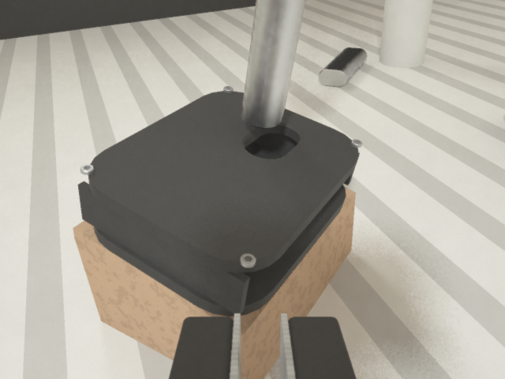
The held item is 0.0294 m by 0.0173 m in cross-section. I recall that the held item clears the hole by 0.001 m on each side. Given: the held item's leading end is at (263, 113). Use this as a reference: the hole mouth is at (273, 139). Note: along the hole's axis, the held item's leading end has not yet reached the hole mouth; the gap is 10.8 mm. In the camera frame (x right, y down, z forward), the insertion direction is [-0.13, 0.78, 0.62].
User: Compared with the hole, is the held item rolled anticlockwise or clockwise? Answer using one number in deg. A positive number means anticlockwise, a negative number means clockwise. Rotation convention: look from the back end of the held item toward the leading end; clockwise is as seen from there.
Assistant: 21
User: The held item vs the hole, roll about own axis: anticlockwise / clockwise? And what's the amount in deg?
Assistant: 21 degrees anticlockwise
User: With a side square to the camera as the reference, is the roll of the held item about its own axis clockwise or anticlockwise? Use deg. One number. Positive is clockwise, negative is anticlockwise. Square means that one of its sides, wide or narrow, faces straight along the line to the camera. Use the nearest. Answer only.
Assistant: 6
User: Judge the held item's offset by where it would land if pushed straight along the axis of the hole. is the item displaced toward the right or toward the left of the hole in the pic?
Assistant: toward the left
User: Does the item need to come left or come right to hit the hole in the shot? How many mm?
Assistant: Right, 6 mm
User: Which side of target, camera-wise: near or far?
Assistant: Far.
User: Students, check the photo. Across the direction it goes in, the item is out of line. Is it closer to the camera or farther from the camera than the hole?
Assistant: Farther
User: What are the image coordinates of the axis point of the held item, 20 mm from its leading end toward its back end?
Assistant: (270, 70)
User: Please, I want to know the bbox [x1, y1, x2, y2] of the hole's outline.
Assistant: [244, 123, 300, 157]
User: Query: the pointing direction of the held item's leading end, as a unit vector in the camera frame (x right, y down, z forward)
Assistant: [-0.13, 0.78, 0.61]
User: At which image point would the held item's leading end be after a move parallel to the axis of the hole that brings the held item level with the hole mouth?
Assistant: (259, 134)
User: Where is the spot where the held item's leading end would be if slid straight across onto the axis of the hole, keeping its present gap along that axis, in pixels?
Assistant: (277, 118)
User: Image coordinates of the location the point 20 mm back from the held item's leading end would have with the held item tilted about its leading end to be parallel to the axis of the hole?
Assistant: (270, 70)
